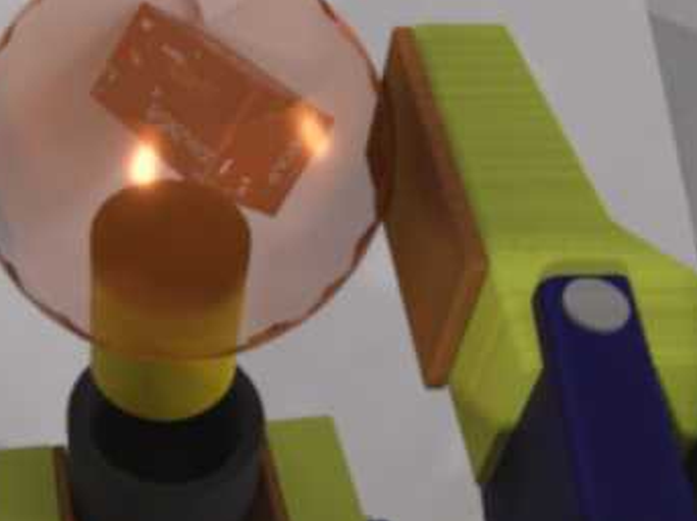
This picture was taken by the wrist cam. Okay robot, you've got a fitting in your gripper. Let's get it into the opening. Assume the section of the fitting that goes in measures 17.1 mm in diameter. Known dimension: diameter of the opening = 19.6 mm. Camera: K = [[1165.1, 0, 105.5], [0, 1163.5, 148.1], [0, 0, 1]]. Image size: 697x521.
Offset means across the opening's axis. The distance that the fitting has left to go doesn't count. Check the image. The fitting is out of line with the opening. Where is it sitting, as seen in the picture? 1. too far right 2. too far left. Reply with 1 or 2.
2
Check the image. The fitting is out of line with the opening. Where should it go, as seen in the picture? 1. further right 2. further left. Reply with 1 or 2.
1
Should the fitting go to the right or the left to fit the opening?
It should go to the right.
